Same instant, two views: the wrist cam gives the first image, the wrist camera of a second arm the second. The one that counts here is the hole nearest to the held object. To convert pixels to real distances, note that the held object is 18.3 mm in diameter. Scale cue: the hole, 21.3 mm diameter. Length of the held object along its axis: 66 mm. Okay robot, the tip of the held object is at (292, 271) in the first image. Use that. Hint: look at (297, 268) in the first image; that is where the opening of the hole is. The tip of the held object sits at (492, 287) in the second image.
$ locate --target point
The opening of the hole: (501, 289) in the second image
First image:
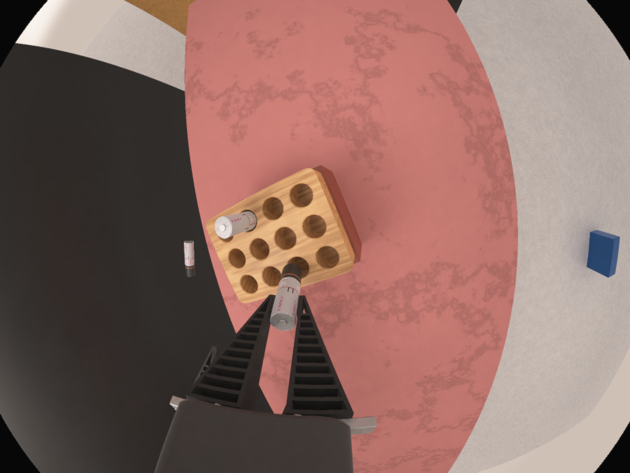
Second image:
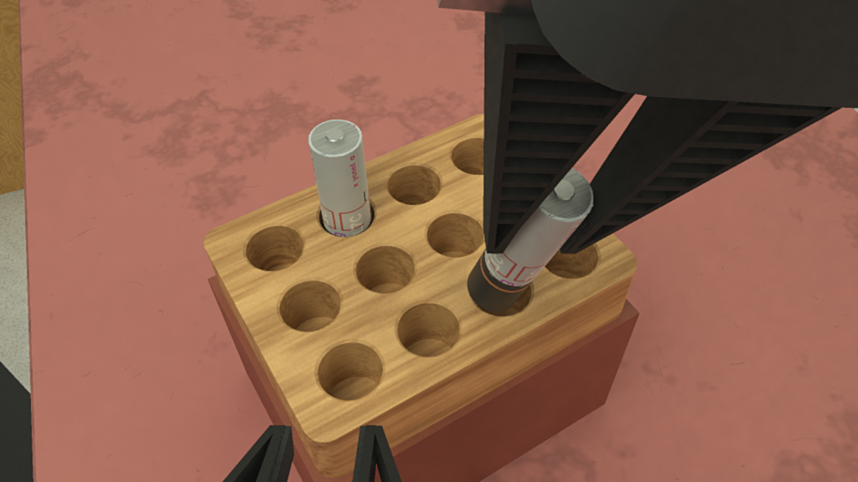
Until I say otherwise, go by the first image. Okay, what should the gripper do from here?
Tilt the held object's tail end 11° left and 12° up in the image, pivoting on its tip. Move the held object 3.9 mm right and 2.1 mm up in the image. Then push it straight in.
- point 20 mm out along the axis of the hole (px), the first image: (291, 275)
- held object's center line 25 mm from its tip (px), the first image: (289, 287)
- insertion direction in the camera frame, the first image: [0.21, -0.21, 0.95]
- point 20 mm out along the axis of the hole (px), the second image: (505, 254)
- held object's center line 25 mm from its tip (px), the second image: (515, 255)
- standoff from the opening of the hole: 5.1 mm
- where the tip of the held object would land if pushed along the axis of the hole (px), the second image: (491, 295)
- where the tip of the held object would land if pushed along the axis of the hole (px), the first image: (294, 269)
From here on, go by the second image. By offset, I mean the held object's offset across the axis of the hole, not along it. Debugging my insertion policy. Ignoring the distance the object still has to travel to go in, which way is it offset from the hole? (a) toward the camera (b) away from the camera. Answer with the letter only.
a
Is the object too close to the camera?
Yes.
